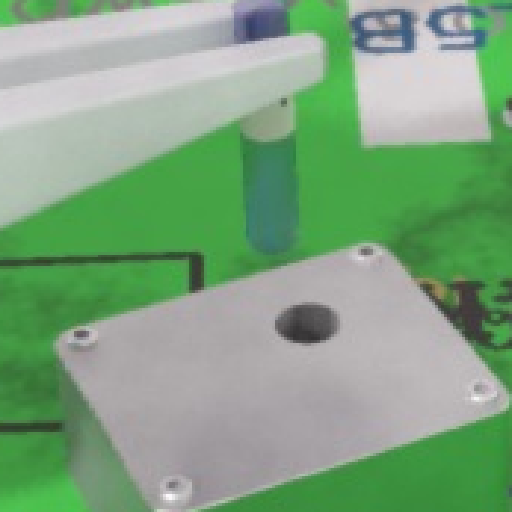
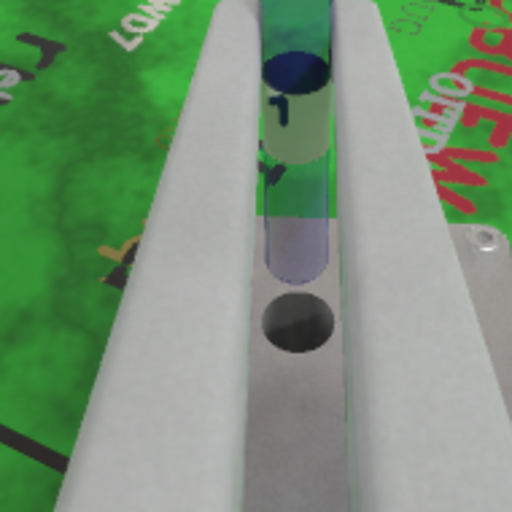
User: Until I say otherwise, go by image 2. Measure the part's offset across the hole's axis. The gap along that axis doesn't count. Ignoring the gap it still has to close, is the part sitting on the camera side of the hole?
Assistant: Yes
